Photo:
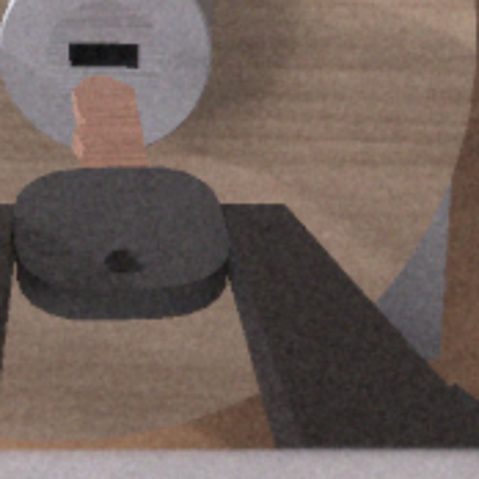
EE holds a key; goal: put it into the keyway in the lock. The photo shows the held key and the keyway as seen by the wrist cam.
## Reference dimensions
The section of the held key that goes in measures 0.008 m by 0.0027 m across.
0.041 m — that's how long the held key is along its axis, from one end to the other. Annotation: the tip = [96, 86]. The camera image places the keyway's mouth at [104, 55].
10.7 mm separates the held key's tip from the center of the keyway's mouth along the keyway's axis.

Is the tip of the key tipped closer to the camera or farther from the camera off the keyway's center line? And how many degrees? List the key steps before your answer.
Tip at [96, 86]
30 mm back along its center line: [119, 237]
If it were straight, that would be at [73, 191]
The difference has a component of 38.6 px farther from the camera
At about 9.32 px/mm, that's 38.6 / 9.32 = 4.1 mm
Its back end leans asin(4.1 / 30) = 8° that way, so its tip points closer to the camera
Final answer: 8° closer
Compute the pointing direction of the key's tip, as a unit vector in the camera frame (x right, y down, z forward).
[-0.06, -0.47, 0.88]
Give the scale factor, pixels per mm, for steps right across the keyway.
8.2
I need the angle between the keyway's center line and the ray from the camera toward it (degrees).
19
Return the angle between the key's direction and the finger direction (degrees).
18
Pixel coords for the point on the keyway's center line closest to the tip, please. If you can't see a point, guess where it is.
[97, 85]
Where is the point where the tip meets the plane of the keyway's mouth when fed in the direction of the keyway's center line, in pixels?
[103, 56]
